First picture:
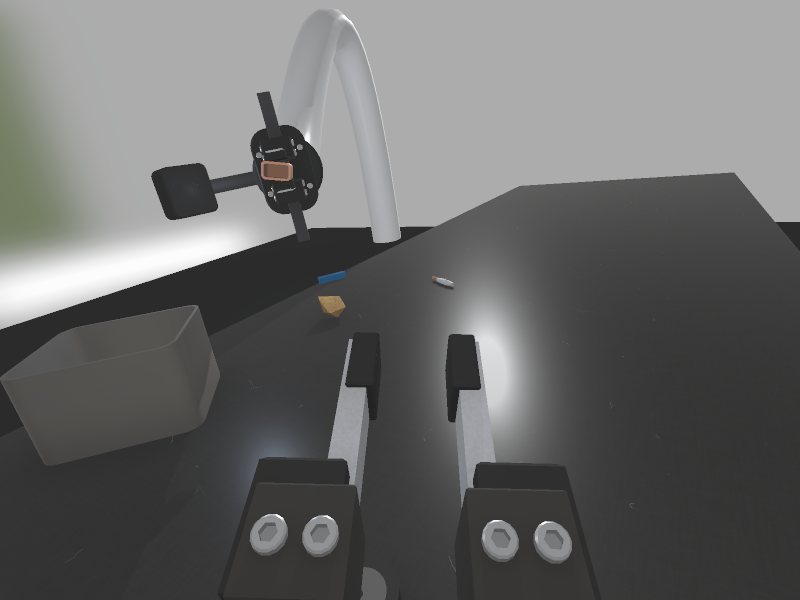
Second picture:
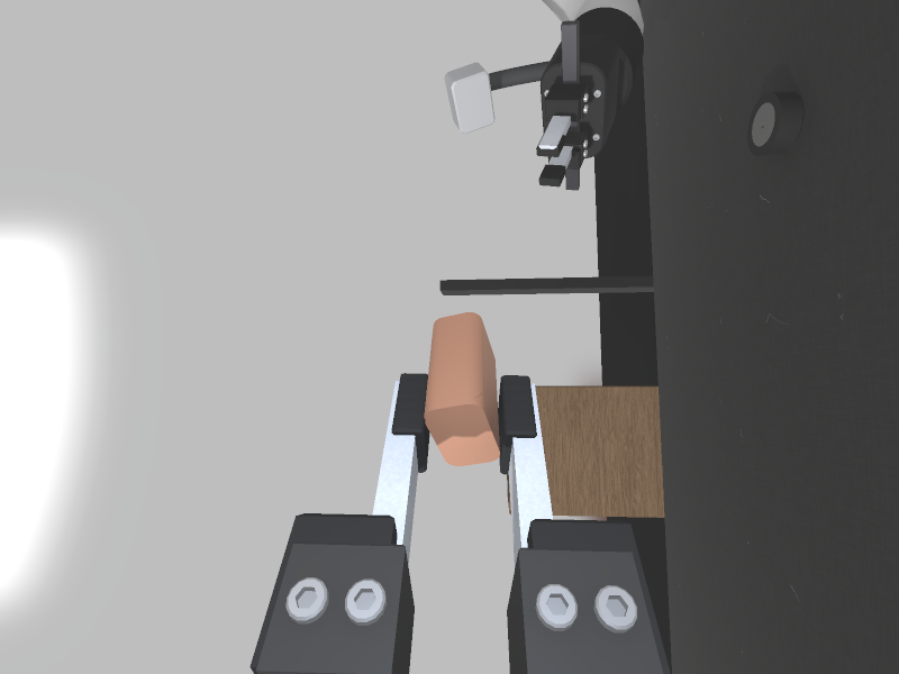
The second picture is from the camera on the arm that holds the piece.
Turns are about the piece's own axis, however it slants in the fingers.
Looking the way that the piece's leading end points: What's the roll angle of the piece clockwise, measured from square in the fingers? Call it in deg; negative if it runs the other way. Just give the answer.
-16.4
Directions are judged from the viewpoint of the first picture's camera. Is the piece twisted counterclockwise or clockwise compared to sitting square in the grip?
Clockwise
